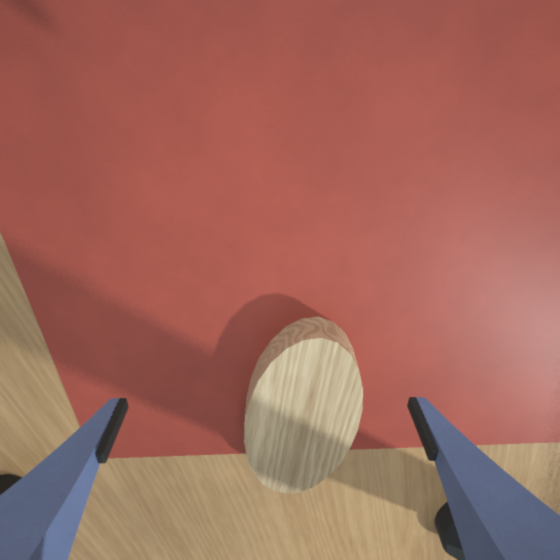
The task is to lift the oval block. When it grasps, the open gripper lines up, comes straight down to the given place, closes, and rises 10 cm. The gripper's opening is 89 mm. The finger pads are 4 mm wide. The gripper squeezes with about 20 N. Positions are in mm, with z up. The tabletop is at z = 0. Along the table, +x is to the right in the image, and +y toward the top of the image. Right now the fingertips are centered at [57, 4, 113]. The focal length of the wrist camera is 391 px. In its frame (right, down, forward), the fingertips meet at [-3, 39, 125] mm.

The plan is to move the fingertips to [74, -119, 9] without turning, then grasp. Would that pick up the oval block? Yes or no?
Yes

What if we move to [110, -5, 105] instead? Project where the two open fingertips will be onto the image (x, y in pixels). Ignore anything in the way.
[292, 401] and [543, 400]

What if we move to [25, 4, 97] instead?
[51, 367] and [304, 366]

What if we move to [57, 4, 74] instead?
[158, 327] and [378, 327]

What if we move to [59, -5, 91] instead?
[155, 374] and [389, 373]

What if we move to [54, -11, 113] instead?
[128, 435] and [391, 434]

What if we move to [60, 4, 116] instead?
[133, 407] and [418, 406]

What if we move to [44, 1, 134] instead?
[59, 469] and [382, 467]
